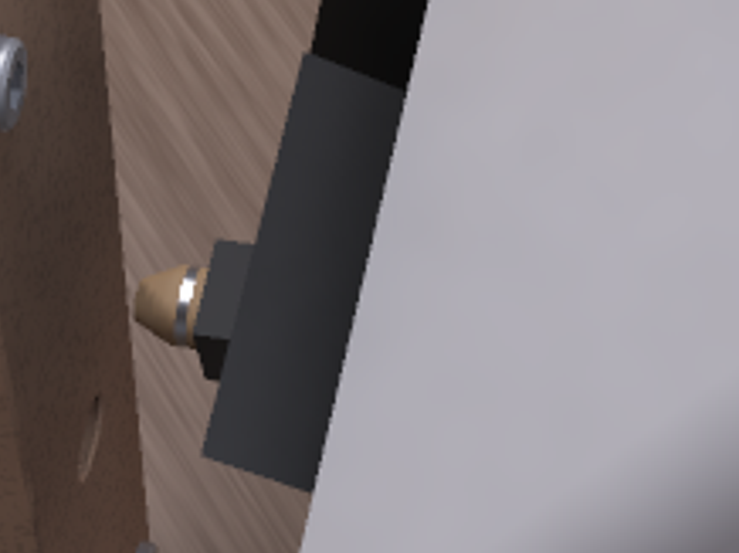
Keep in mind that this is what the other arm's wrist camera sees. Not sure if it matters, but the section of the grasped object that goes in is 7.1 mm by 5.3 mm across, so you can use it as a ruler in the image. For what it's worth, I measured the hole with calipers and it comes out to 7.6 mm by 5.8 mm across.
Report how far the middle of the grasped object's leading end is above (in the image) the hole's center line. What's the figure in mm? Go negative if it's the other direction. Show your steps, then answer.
Leading end at [139, 300], hole at [91, 437]
Gap along the axis ≈ 2.3 mm
Pushed straight in, it lands at [113, 294]
Its miss has a component of 144.1 px up in the image
Scale that way ≈ 11.72 px/mm
Offset = 144.1 / 11.72 = 12.3 mm
Answer: 12.3
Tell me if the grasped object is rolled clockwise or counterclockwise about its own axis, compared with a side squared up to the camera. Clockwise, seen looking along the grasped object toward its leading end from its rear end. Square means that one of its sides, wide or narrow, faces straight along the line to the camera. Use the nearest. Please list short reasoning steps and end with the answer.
Across its leading end, its midline runs from [134, 318] to [144, 281]
Square to the camera, that would run from [136, 321] to [141, 278]
So it's rolled about 28° clockwise
Answer: Clockwise
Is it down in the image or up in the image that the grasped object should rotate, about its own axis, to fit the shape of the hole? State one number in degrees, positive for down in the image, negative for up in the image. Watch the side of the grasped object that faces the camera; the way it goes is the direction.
-6
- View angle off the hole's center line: 79°
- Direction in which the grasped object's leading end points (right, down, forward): [-0.98, -0.16, 0.13]
